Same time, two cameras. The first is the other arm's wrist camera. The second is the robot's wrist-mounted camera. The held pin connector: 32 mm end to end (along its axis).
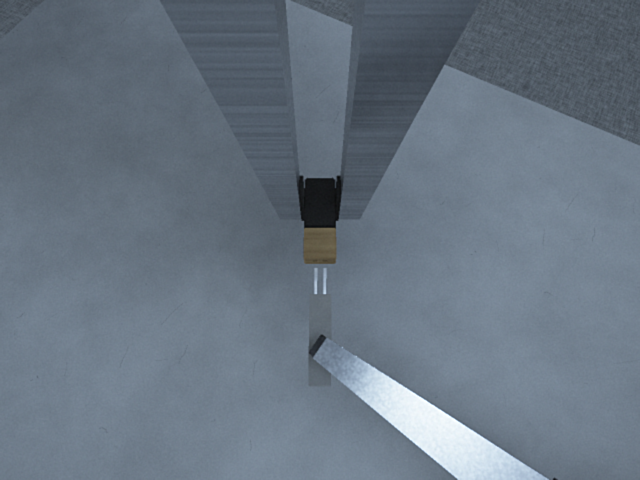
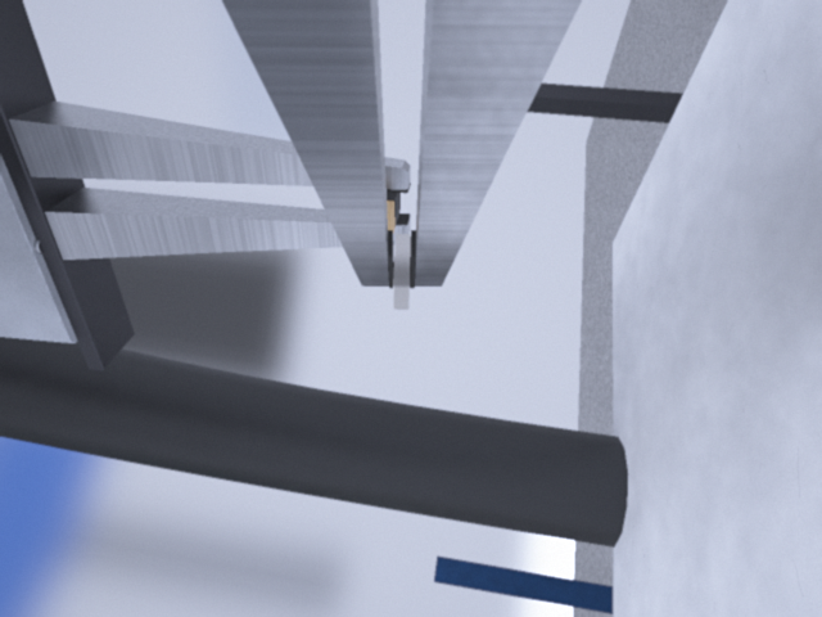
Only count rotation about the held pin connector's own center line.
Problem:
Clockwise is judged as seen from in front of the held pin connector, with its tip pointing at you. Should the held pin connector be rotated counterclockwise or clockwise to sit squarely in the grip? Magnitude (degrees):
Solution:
Clockwise, 0.9 degrees
